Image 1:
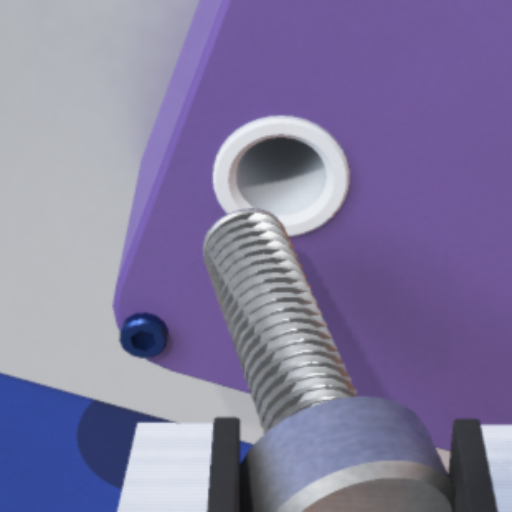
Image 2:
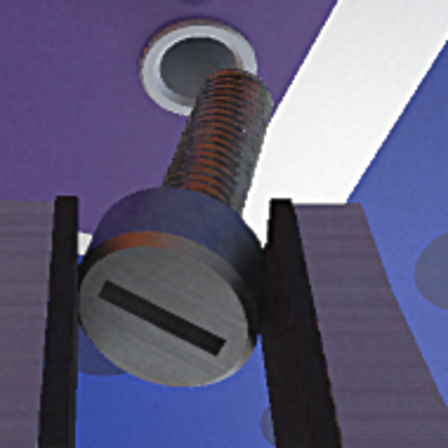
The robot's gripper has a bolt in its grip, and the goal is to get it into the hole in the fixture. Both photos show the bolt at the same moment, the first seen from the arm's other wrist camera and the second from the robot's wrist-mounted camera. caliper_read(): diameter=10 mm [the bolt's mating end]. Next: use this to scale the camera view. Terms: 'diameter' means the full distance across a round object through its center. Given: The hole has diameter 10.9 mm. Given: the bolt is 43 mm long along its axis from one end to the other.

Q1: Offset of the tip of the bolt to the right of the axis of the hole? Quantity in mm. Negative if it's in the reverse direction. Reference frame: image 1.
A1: -4
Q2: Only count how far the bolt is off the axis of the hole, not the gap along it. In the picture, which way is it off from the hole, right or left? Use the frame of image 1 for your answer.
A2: left
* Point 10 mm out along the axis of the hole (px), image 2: (203, 117)
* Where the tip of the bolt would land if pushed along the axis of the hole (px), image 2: (230, 57)
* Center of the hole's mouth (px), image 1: (281, 180)
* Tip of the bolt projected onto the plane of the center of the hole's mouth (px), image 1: (245, 198)
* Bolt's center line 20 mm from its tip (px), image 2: (206, 186)
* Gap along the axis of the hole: 9 mm
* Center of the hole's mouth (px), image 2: (198, 71)
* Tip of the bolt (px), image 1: (243, 240)
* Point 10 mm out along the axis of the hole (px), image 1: (281, 225)
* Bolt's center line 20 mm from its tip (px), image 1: (290, 363)
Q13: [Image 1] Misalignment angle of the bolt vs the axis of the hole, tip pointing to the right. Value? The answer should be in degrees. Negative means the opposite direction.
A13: -16
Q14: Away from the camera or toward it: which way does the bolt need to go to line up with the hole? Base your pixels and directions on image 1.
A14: toward
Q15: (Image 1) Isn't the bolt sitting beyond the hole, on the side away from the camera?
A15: Yes
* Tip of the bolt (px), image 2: (236, 99)
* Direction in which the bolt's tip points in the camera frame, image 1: [-0.27, -0.56, 0.78]
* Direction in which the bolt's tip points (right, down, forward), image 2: [0.26, -0.38, 0.88]
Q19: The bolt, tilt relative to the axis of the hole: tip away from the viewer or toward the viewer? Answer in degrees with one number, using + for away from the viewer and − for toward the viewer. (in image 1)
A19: -6
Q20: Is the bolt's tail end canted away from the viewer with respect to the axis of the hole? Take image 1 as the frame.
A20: Yes
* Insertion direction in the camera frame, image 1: [0.00, -0.48, 0.88]
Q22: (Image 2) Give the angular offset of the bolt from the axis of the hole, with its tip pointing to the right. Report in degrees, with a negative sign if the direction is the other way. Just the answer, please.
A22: 14
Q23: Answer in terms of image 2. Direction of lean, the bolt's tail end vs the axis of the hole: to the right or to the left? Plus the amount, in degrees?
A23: Left, 14°
